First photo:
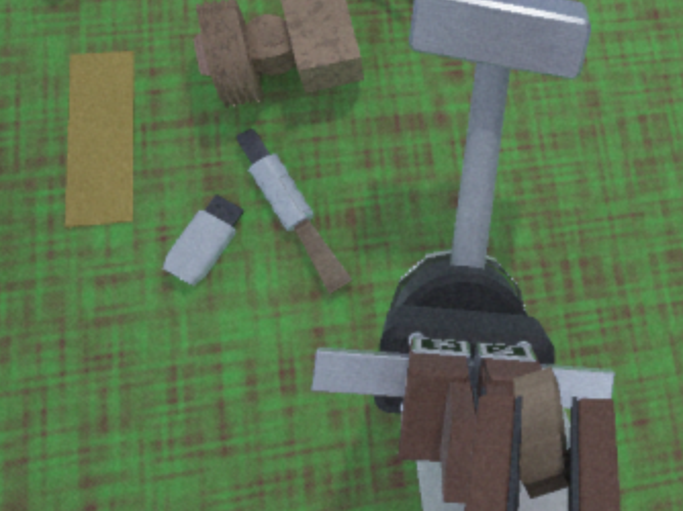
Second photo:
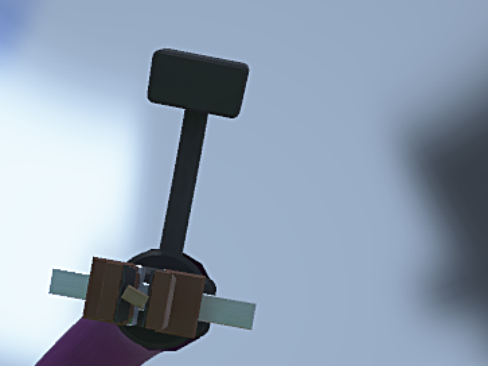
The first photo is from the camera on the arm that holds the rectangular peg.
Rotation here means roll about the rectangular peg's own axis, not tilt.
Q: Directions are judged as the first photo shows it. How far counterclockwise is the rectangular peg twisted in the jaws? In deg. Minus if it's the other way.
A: 20
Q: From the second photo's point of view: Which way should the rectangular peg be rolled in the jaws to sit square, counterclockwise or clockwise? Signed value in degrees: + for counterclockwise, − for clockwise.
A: 20
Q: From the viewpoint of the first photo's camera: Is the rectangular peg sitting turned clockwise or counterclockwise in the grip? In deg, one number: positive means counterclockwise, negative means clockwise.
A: 20
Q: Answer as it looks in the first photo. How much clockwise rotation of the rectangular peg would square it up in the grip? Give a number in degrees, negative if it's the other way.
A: 20
